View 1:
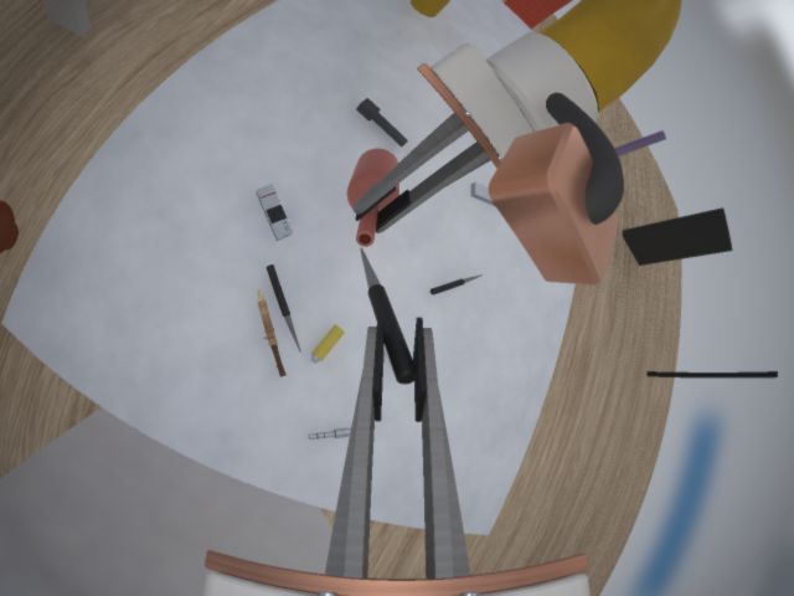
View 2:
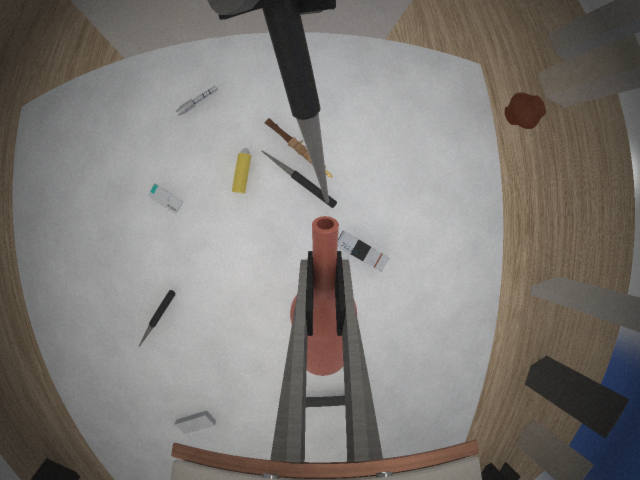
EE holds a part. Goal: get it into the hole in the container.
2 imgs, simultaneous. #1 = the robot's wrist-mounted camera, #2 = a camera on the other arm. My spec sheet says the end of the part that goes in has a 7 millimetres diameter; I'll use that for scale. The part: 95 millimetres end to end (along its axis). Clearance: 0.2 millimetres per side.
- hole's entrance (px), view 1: [364, 239]
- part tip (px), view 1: [361, 248]
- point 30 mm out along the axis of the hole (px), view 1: [360, 268]
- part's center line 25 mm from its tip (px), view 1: [369, 272]
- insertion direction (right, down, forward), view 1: [0.01, -0.66, 0.75]
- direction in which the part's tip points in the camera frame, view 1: [-0.27, -0.63, 0.73]
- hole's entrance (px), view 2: [325, 223]
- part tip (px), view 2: [327, 202]
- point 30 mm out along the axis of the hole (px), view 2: [326, 159]
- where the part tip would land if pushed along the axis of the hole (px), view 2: [326, 222]
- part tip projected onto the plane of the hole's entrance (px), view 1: [362, 239]
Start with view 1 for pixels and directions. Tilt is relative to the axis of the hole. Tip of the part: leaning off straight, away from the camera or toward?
Away
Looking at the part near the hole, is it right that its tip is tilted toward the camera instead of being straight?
No
